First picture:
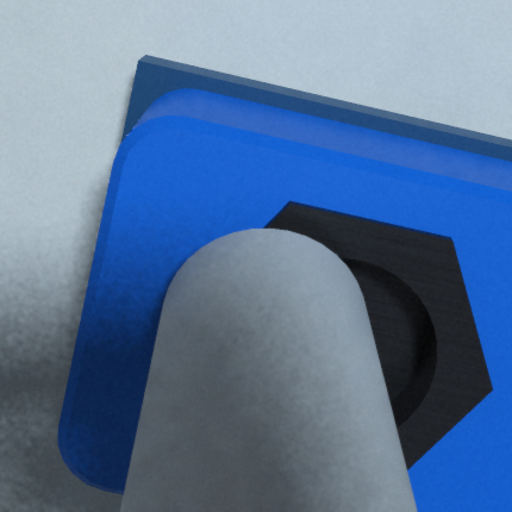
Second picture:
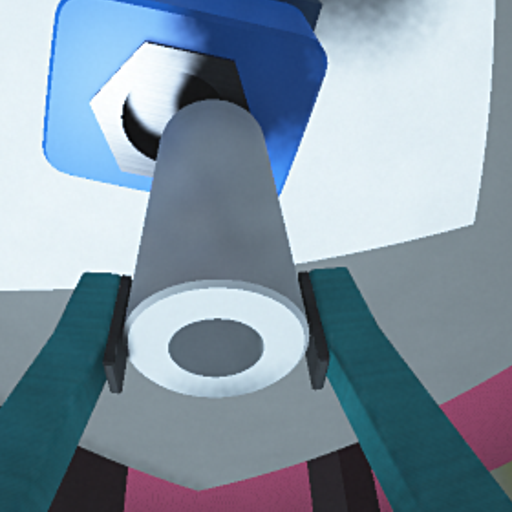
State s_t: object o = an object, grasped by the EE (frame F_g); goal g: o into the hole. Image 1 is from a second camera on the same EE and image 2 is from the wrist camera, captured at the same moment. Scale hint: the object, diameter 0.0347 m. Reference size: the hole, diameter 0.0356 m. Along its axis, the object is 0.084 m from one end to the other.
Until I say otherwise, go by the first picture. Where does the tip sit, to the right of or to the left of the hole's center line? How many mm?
left, 11.6 mm
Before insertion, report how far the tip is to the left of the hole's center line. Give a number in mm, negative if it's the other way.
11.6
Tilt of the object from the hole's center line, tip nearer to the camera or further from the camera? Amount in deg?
nearer, 6°
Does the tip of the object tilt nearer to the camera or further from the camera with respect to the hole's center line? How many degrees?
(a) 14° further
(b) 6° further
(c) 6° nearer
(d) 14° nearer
c
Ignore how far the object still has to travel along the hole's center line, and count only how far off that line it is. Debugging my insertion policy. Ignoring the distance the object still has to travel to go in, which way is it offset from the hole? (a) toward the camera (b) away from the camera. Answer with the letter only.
a
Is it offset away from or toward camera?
Toward
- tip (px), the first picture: [264, 323]
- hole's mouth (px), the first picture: [336, 355]
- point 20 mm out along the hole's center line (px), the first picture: [347, 406]
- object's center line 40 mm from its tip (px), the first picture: [267, 467]
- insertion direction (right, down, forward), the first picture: [0.00, -0.20, 0.98]
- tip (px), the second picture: [212, 148]
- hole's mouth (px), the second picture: [174, 120]
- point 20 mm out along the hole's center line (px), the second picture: [169, 153]
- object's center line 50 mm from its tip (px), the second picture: [214, 241]
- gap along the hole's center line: 5.1 mm
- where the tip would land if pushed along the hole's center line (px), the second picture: [212, 140]
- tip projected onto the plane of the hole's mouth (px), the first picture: [263, 313]
